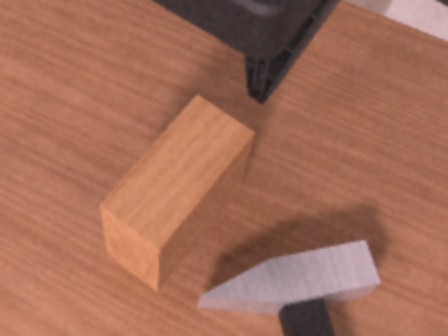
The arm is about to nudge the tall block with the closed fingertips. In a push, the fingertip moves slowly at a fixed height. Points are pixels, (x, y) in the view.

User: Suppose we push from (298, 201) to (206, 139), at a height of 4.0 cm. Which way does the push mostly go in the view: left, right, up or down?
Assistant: left

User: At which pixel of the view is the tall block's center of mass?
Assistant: (176, 197)

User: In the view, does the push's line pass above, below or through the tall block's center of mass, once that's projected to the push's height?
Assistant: Above it

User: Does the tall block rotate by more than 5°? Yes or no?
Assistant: Yes
